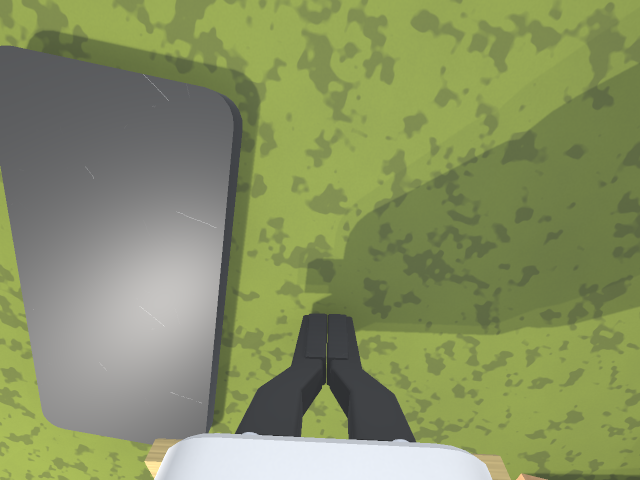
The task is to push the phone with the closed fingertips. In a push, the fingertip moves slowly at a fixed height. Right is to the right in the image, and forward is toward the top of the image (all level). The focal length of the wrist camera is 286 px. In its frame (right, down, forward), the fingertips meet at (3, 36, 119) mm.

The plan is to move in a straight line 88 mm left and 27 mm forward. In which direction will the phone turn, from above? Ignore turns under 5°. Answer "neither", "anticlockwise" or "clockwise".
anticlockwise

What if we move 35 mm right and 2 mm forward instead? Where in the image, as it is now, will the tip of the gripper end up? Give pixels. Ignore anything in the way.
(413, 325)

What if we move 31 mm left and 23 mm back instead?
(256, 369)

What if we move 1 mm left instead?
(323, 327)

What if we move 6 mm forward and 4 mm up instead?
(327, 319)
